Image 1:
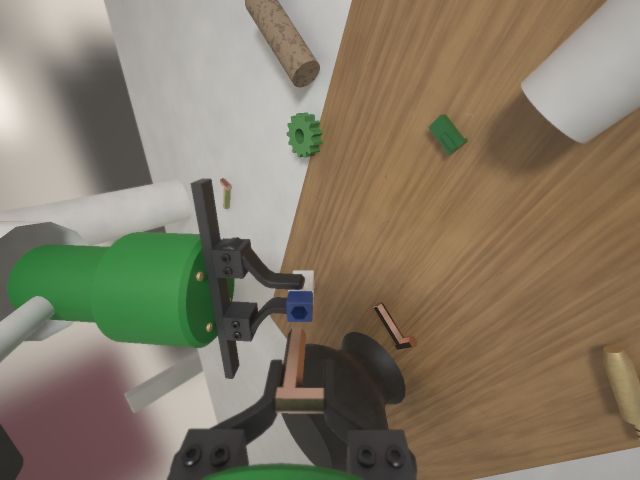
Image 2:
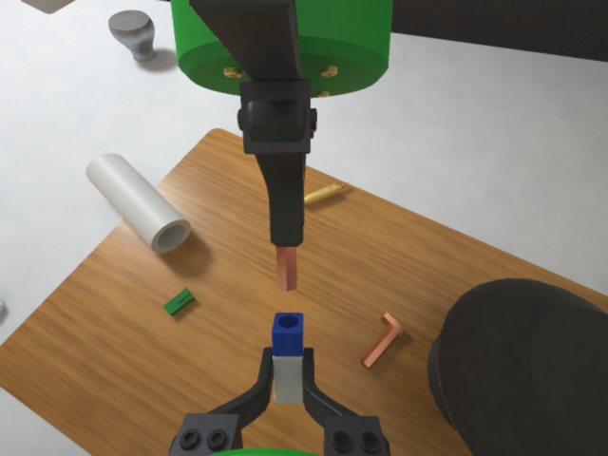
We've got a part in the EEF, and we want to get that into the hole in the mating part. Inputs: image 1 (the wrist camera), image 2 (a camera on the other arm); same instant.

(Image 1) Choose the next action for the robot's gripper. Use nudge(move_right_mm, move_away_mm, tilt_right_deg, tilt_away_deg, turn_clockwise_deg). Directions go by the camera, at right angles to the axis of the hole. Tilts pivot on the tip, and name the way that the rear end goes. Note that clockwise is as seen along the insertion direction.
nudge(-0.3, 0.0, 0, 0, 0)
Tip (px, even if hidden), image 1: [297, 333]
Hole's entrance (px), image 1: [299, 312]
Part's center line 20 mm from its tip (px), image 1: [293, 365]
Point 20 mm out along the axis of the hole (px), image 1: [295, 339]
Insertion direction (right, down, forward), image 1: [0.01, -0.38, 0.92]
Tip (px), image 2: [287, 286]
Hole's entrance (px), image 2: [288, 321]
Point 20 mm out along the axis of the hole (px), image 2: [287, 277]
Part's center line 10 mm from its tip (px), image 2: [287, 263]
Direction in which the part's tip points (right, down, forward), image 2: [0.01, 0.96, 0.27]
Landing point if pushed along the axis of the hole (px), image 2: [288, 321]
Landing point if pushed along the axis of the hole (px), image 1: [299, 313]

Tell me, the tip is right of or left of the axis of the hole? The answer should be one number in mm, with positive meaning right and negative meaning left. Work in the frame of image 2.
0.1

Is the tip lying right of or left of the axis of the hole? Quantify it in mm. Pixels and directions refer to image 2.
0.1 mm right
